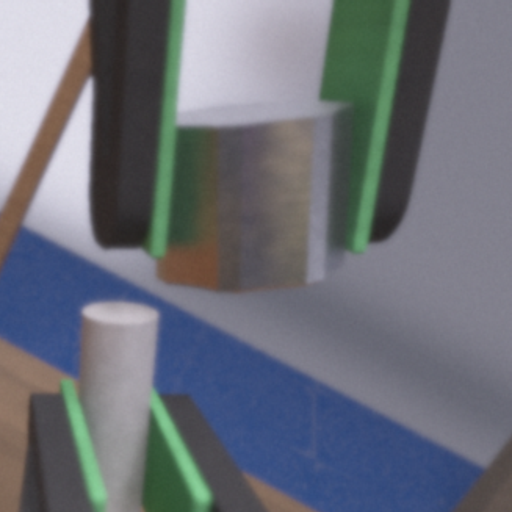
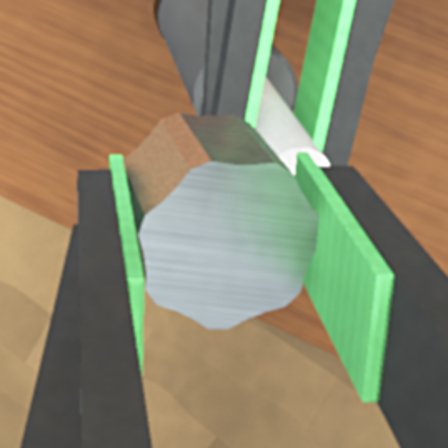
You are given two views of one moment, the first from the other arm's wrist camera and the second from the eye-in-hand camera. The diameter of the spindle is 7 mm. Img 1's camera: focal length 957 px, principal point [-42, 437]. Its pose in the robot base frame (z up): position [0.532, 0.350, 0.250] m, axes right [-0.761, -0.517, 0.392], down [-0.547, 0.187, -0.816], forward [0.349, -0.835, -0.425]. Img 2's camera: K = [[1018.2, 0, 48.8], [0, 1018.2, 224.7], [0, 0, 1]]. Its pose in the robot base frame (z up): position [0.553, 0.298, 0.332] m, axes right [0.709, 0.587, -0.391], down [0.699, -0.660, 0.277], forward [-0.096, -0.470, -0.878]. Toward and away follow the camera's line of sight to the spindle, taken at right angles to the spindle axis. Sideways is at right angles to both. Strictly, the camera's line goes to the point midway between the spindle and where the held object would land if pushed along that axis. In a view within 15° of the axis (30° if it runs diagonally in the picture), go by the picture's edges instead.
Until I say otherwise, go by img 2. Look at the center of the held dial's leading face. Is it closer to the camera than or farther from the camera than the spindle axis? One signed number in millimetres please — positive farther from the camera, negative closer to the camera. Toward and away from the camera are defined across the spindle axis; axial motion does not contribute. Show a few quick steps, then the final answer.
Img 2: leading end at [196, 188], spindle at [298, 179]
Img 1: leading end at [245, 268], spindle at [120, 312]
Let g be the gap along the axis, d the offset away from img 2's camera, and s the offset to the right in img 2
s ≈ -9.7 mm
In img 2 it looks -4.5 mm out along the axis: 0.41 g + 0.91 d + 0.1 s = -4.5
In img 1 it looks 4.5 mm out along the axis: 0.96 g + 0.21 d - 0.19 s = 4.5
Solving: g = 4.0 mm, d = -5.7 mm
So: -5.7
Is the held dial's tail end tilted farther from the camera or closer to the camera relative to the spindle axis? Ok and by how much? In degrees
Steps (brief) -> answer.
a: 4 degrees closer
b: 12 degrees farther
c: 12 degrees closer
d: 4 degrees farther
If it were straight, the held dial would be seen about 22° from end-on
It's seen about 26° from end-on
Its tail end leans 26 - 22 = 4° farther from the camera, so its leading end points closer to the camera
So: d
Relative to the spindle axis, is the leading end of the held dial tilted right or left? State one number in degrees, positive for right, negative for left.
-4
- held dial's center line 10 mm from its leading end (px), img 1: [247, 156]
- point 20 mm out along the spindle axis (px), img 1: [136, 83]
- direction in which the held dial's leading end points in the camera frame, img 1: [0.10, 0.91, 0.39]
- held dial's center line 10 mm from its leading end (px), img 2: [220, 229]
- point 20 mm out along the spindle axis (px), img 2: [348, 260]
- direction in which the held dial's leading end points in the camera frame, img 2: [-0.09, -0.41, 0.91]
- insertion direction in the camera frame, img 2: [0.01, -0.39, 0.92]
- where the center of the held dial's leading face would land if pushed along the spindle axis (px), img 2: [191, 174]
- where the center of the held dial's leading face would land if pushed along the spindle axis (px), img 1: [239, 311]
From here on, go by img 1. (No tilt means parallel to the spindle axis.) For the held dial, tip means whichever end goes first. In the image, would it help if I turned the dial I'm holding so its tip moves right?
No
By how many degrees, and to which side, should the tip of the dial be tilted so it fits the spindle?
6° to the left
